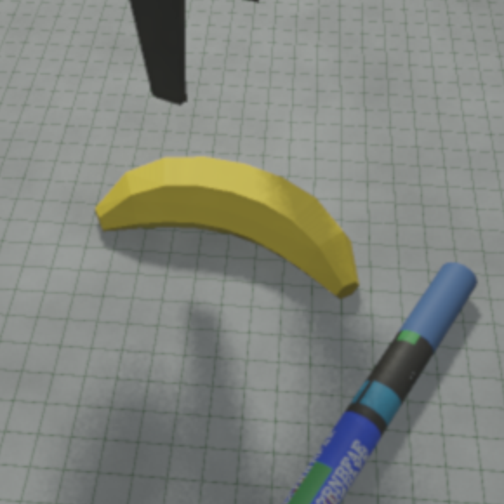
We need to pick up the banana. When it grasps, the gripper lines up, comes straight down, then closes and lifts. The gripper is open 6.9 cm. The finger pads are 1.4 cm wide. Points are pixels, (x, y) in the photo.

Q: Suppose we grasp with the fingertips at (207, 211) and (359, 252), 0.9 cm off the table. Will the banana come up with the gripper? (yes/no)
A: no
